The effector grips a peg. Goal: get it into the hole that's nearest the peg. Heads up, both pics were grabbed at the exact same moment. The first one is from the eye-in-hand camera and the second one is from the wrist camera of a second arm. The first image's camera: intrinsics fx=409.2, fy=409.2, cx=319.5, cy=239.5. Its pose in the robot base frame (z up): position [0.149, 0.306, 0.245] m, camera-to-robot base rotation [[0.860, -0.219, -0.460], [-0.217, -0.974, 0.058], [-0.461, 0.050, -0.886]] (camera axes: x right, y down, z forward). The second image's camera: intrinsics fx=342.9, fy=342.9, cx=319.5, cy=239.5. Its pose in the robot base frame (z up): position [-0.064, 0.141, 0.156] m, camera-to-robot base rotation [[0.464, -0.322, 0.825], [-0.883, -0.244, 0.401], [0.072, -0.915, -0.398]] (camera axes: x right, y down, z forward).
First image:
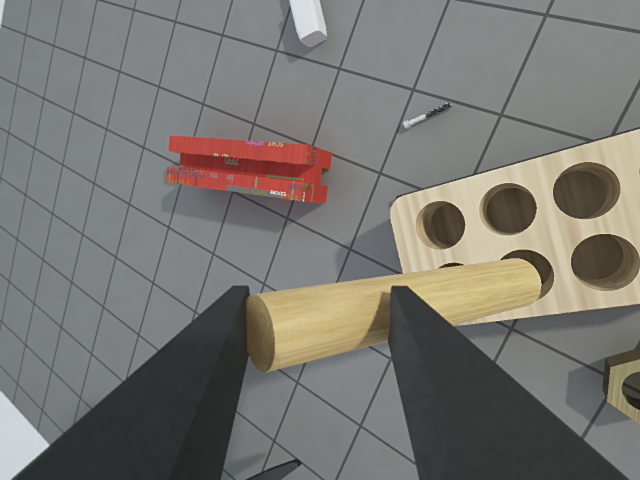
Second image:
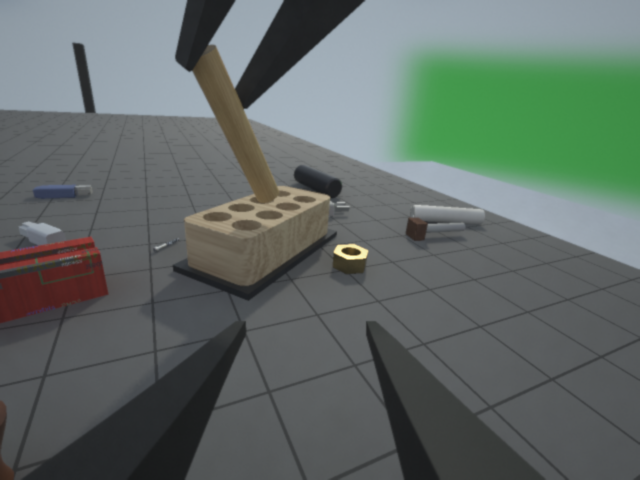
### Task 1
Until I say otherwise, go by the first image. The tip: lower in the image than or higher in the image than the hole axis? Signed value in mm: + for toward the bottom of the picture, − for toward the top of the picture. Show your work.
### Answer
Tip at (517, 282), hole at (523, 275)
Gap along the axis ≈ 16.2 mm
Pushed straight in, it lands at (518, 276)
Its miss has a component of 1.1 px toward the bottom of the picture
Scale that way ≈ 2.53 px/mm
Offset = 1.1 / 2.53 = 0.4 mm
=> 0.4

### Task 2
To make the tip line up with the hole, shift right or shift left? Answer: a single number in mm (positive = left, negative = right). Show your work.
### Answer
Tip at (517, 282), hole at (523, 275)
Gap along the axis ≈ 16.2 mm
Pushed straight in, it lands at (518, 276)
Its miss has a component of 5.2 px left
Scale that way ≈ 2.84 px/mm
Offset = 5.2 / 2.84 = 1.8 mm
=> -1.8

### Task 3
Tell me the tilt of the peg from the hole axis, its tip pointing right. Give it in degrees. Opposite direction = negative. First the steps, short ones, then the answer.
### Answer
Tip at (517, 282)
50 mm back along its center line: (418, 301)
If it were straight, that would be at (510, 310)
The difference has a component of 95.7 px left
At about 3.87 px/mm, that's 95.7 / 3.87 = 24.7 mm
Its rear end leans asin(24.7 / 50) = 30° that way, so its tip points right
=> 30
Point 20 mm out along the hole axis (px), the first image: (522, 283)
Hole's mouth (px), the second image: (269, 214)
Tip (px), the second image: (268, 194)
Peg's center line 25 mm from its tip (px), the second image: (255, 167)
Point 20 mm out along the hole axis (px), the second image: (269, 189)
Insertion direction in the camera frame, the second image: [-0.07, 0.91, 0.40]
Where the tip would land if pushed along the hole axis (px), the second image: (267, 215)

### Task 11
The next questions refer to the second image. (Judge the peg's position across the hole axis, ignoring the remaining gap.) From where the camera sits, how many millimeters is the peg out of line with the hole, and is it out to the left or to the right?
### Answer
1.1 mm, to the left

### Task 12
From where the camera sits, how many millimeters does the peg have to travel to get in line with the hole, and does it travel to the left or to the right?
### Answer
1.1 mm, to the right
